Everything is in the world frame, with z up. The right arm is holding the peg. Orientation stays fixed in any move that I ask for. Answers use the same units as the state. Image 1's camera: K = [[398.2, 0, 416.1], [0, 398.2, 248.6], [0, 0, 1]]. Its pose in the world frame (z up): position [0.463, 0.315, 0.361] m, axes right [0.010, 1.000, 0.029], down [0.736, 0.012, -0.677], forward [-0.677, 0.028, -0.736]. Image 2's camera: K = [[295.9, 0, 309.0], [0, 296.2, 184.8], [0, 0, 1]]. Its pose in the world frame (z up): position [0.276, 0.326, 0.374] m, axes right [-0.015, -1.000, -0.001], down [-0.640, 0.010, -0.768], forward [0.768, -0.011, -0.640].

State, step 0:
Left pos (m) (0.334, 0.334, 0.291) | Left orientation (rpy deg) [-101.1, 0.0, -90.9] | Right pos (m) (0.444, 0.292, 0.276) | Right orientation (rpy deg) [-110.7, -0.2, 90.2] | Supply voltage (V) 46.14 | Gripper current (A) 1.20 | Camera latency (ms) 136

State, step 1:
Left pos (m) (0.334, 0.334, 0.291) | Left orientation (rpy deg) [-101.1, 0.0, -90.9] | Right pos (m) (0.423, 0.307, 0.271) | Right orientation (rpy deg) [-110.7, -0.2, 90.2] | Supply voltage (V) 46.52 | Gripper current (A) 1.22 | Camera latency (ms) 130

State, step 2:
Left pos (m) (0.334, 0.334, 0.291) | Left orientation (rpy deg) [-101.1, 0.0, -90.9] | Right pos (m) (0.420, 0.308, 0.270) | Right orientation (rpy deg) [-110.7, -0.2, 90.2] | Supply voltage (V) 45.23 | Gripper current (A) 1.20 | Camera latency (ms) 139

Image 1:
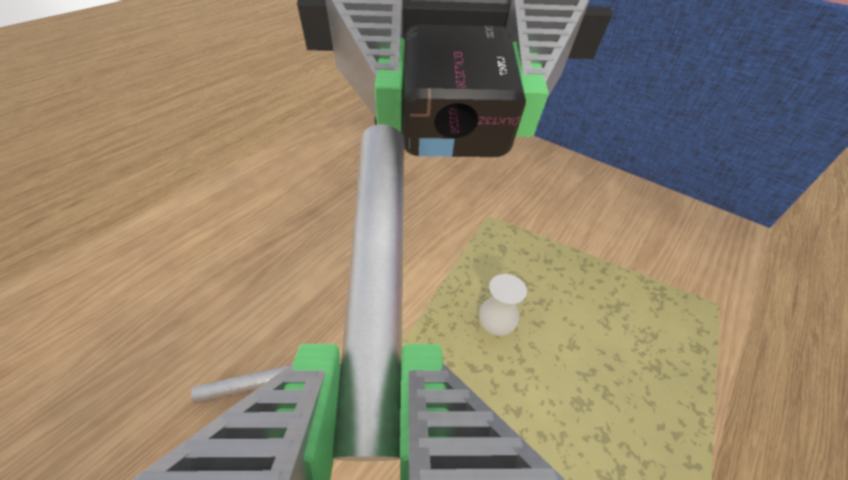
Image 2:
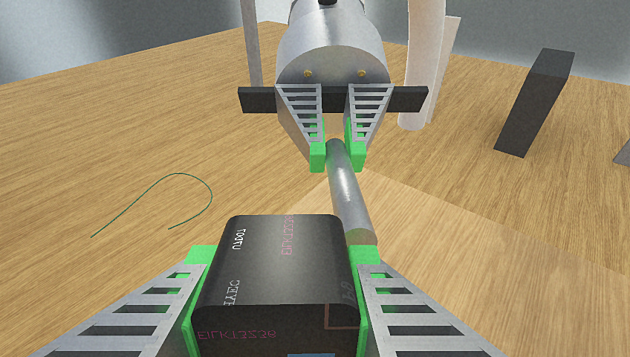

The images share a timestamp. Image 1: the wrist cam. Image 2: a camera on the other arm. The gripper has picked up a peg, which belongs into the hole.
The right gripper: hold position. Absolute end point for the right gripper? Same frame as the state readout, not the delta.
(0.420, 0.308, 0.270)
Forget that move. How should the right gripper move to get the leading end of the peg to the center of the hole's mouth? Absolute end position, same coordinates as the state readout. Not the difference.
(0.418, 0.332, 0.277)
